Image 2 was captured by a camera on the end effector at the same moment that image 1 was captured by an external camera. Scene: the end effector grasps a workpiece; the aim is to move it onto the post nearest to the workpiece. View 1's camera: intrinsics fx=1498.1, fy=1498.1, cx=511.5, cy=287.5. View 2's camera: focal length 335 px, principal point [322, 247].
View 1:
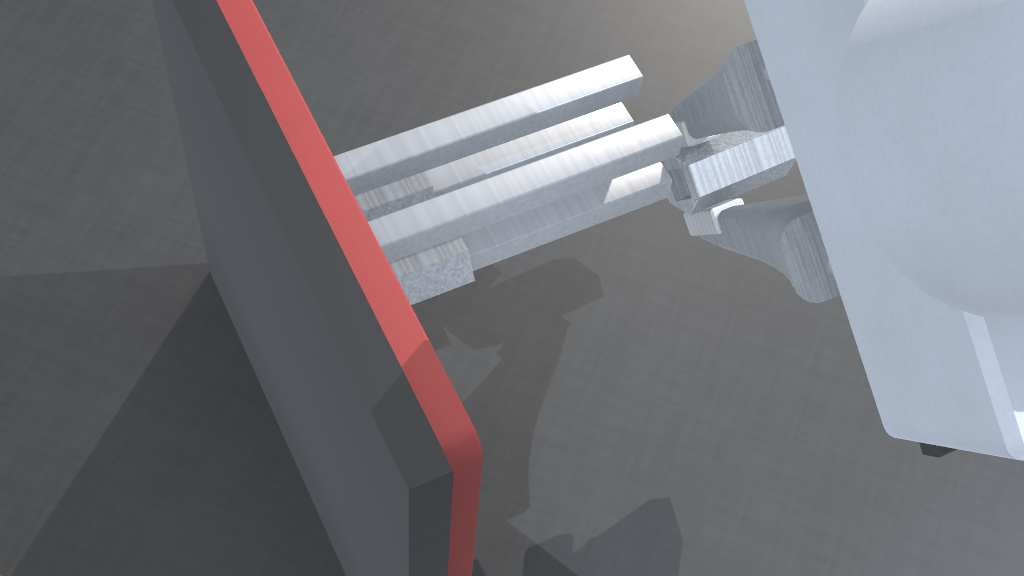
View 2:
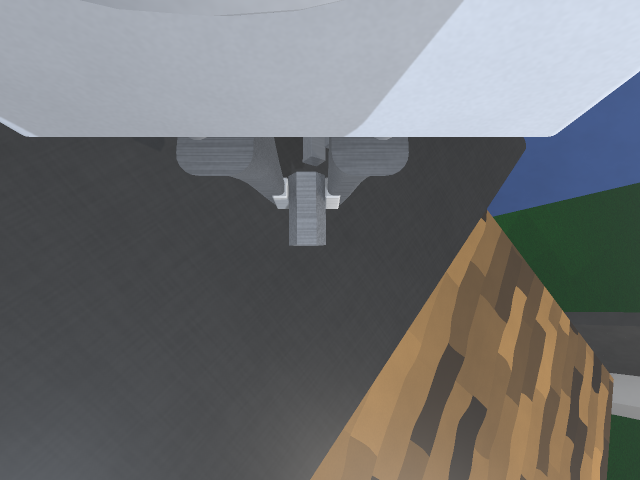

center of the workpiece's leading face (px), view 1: [678, 184]
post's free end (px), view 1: [662, 177]
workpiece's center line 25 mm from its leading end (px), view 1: [771, 146]
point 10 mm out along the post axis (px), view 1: [704, 162]
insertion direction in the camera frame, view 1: [-0.90, 0.35, -0.27]
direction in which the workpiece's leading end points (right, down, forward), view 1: [-0.84, 0.35, -0.41]
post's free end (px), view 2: [313, 161]
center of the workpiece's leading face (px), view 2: [306, 175]
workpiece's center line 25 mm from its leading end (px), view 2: [307, 241]
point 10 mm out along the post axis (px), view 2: [313, 187]
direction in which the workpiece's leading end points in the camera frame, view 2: [-0.01, -1.00, 0.04]
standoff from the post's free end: 4.1 mm
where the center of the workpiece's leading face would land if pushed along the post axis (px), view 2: [306, 165]
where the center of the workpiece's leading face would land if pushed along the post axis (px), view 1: [660, 191]

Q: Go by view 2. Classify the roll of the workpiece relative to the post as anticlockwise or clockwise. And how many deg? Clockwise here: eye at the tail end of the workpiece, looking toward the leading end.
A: anticlockwise, 34°

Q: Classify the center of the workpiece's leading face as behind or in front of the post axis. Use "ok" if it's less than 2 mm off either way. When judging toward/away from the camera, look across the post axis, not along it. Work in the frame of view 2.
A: behind

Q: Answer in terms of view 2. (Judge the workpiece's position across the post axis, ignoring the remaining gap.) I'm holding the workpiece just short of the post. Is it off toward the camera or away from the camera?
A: It's off away from the camera.

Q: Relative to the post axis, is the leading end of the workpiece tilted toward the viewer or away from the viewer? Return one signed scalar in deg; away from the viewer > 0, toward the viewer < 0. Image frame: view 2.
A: -8

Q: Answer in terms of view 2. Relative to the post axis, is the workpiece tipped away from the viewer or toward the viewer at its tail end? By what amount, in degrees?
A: away, 8°

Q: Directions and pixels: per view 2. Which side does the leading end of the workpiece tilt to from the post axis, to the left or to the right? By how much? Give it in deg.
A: left, 1°

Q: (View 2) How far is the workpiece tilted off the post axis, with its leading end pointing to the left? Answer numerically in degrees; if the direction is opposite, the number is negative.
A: 1

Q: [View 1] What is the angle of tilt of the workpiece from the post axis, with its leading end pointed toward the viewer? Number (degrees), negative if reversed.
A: 8

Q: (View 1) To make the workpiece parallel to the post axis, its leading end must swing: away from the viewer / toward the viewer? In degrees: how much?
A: away, 8°
